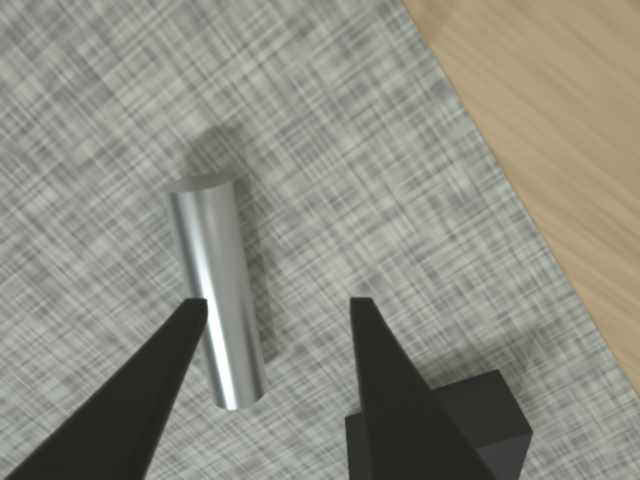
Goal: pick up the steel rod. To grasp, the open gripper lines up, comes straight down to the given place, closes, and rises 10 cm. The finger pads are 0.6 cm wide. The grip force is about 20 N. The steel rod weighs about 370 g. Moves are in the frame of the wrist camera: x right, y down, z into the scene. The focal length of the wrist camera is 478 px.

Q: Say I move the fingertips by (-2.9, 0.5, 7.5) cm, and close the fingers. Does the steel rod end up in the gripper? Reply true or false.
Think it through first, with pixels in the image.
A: Open fingertips: (181, 292) and (267, 291)
Their height above the table: 1.2 cm
Way in: clear.
The fingers overlap it by 1.4 cm from their tips.
Width at the pads: 2.5 cm
Once gripped, the pads press on it about 5° from head-on.
Weight: about 370 g
Center of mass: (220, 295), 0.1 cm horizontally from the middle of where it's gripped
The pads can hold that.
Answer: true

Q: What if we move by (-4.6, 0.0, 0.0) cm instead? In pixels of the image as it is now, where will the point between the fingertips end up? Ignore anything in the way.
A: (93, 305)

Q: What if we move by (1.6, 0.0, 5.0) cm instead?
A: (335, 286)

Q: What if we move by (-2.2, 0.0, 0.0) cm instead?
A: (189, 305)

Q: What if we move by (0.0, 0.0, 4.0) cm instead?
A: (289, 289)

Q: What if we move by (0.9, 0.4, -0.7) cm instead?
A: (315, 328)

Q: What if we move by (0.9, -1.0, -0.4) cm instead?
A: (313, 265)

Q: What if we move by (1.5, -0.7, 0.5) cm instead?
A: (339, 275)

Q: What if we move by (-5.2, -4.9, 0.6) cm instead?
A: (81, 116)
